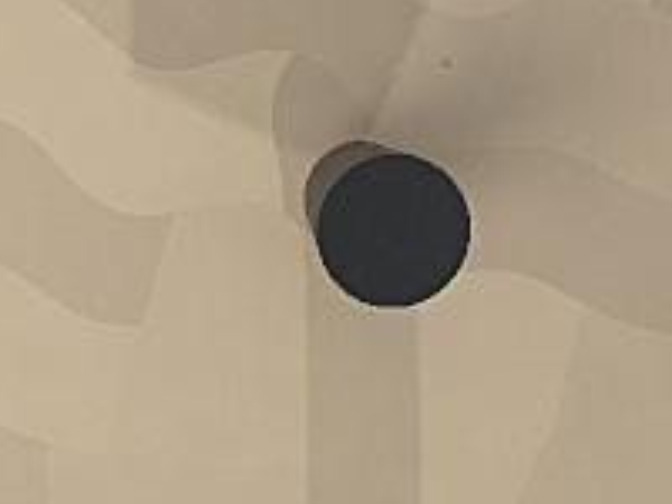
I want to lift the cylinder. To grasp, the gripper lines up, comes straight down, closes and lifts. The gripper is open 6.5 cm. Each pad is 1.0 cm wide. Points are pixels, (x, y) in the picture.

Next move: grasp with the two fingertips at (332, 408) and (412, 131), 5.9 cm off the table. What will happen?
It's held firmly, and lifts cleanly.
